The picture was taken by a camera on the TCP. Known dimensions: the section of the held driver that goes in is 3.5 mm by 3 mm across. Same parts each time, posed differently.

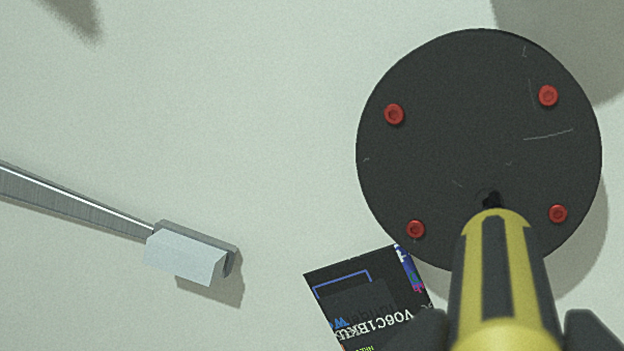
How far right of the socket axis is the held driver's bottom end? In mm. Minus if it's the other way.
+1
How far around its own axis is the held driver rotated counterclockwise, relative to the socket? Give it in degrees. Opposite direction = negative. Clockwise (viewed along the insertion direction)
-7
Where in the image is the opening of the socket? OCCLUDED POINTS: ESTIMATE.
[488, 204]
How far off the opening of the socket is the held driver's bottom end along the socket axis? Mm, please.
0 mm

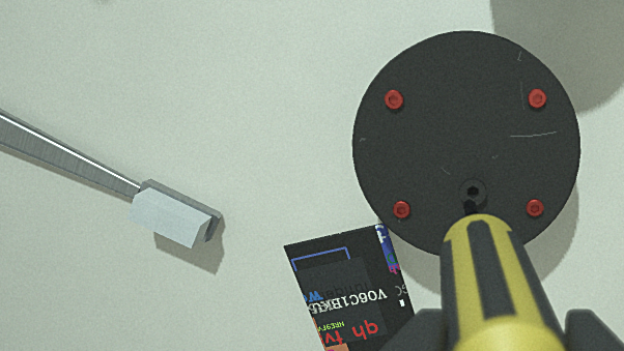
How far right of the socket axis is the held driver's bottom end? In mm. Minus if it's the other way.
-1
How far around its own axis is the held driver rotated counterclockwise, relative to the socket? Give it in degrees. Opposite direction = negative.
-1
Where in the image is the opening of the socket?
[472, 192]
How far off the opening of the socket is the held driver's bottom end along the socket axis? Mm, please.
14 mm

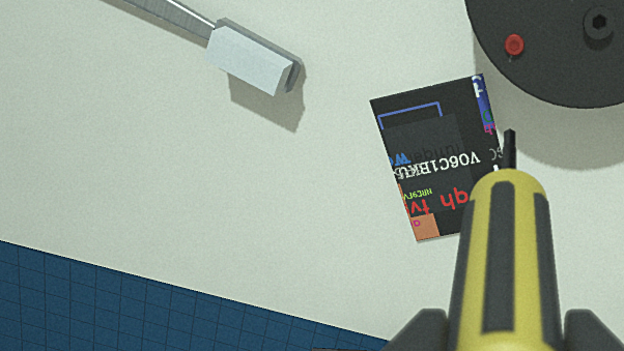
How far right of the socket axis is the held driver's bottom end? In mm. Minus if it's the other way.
-23
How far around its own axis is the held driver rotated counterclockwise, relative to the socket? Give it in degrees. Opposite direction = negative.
0
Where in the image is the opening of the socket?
[599, 23]
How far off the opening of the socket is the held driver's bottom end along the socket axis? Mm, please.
Hard to tell from nearly end-on: roughly 0 to 15 mm. A side view would help.

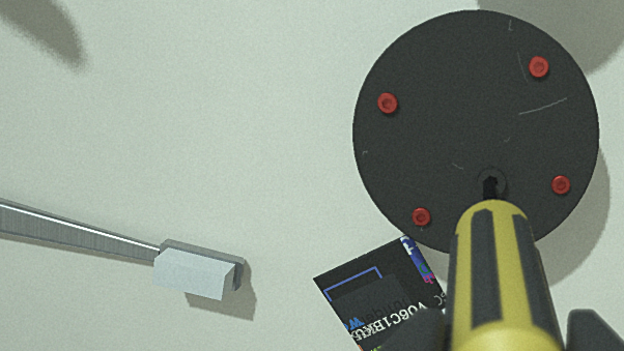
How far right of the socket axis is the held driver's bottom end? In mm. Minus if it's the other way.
-1
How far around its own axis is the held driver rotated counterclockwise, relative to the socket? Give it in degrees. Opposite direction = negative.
-1
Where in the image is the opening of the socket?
[491, 183]
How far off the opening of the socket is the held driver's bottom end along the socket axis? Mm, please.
3 mm
